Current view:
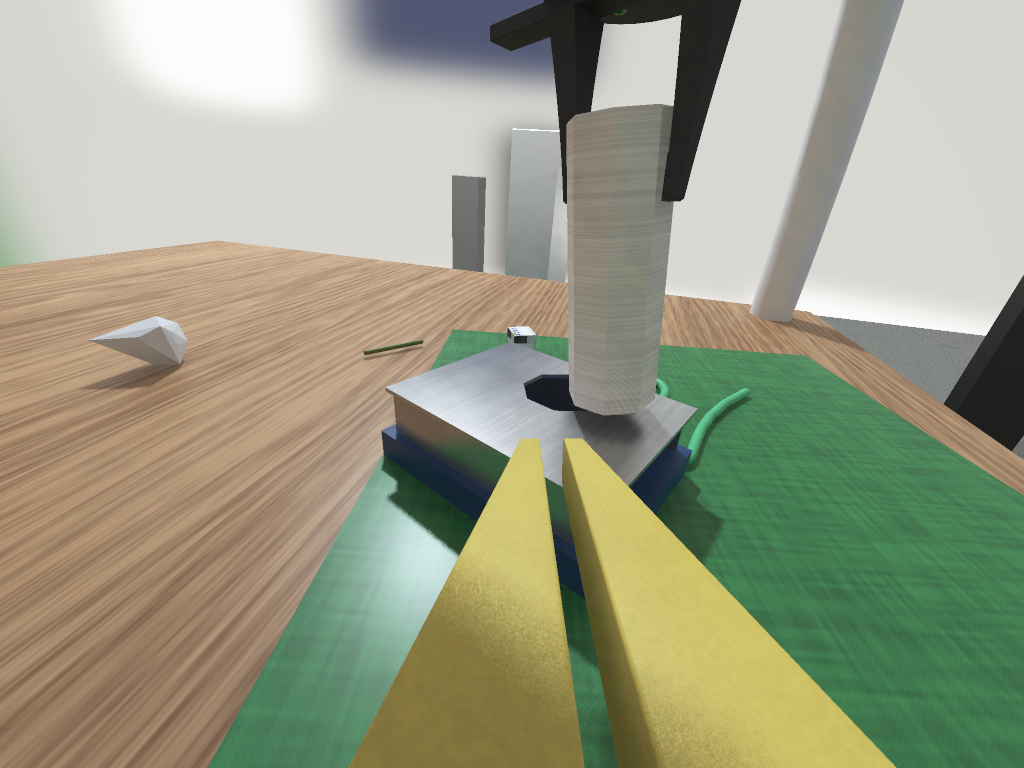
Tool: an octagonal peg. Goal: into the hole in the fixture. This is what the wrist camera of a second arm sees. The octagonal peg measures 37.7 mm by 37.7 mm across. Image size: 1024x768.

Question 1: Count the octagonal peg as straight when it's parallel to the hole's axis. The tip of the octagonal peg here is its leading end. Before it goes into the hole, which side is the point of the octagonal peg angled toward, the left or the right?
It's angled toward the right.
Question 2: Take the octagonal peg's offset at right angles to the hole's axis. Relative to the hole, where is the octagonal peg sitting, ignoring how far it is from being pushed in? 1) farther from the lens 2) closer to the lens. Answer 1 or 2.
2
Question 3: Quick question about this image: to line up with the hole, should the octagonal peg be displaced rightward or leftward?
It should be displaced leftward.
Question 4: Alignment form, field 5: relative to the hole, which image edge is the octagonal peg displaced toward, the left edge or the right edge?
Right edge
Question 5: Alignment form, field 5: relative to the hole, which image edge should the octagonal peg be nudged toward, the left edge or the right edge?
Left edge
